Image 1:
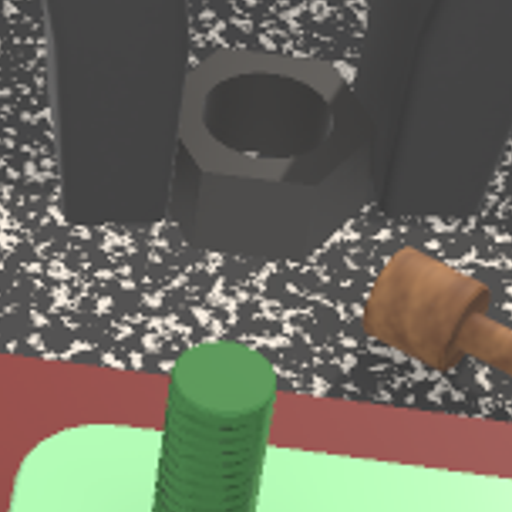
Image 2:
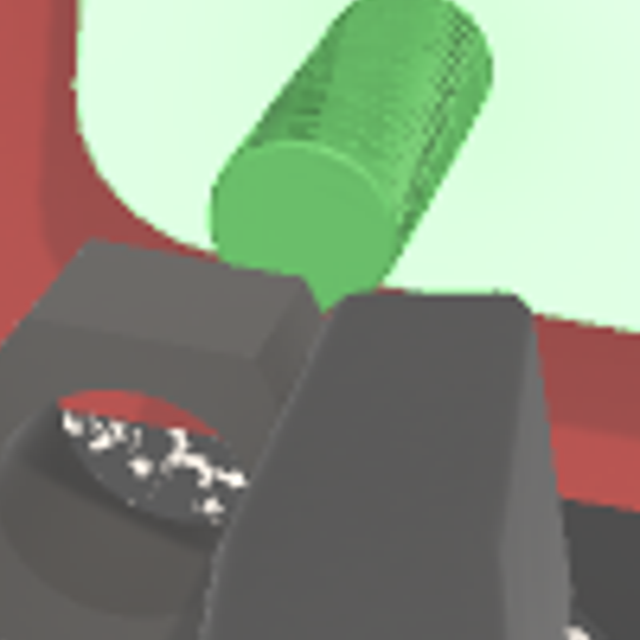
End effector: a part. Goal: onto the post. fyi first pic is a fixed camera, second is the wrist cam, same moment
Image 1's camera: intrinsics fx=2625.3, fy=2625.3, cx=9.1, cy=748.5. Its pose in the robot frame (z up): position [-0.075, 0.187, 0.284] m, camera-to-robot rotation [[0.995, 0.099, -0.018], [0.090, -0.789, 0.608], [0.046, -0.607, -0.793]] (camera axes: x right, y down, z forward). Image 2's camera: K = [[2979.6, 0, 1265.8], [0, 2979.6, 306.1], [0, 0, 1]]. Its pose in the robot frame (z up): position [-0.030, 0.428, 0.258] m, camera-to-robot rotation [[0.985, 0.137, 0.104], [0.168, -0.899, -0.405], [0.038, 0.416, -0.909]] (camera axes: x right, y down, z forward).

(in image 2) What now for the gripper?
It's lined up and straight, so push it straight on.
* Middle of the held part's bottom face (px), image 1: (255, 195)
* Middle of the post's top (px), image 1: (224, 375)
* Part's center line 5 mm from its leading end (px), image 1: (262, 148)
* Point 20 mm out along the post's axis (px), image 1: (250, 206)
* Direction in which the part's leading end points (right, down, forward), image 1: [-0.04, 0.61, 0.79]
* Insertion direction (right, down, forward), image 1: [-0.05, 0.61, 0.79]
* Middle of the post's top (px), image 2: (301, 229)
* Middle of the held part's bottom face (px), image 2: (185, 415)
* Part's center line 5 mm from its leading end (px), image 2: (151, 467)
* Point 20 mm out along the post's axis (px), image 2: (188, 403)
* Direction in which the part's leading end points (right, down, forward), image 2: [-0.04, -0.42, 0.91]
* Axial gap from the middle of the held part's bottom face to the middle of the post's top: 21.2 mm
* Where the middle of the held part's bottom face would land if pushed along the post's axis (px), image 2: (306, 229)
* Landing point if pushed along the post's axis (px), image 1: (227, 375)
